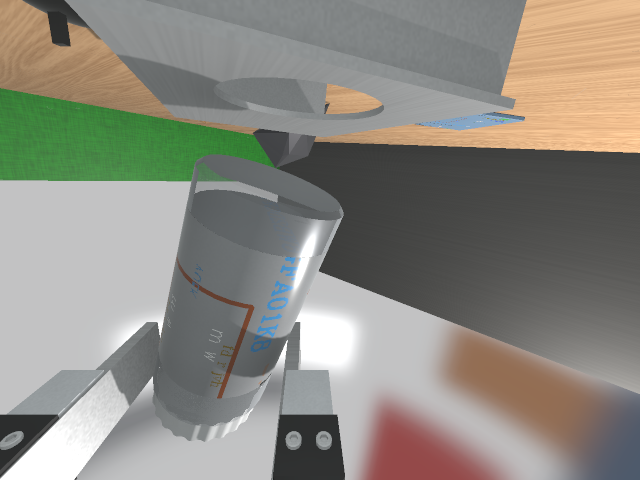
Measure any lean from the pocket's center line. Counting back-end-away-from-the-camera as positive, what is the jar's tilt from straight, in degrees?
7 degrees
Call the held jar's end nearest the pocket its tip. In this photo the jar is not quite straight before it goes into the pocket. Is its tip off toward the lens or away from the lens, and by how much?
Toward the lens, 7°
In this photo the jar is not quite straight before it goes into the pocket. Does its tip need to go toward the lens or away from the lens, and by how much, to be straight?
Away from the lens, 7°
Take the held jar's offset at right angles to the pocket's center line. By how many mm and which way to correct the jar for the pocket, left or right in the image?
6.7 mm right
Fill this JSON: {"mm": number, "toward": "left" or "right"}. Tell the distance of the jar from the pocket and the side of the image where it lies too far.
{"mm": 6.7, "toward": "left"}
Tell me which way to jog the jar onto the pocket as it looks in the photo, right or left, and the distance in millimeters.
Right, 6.7 millimeters
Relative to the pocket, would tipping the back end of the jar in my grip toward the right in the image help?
Yes
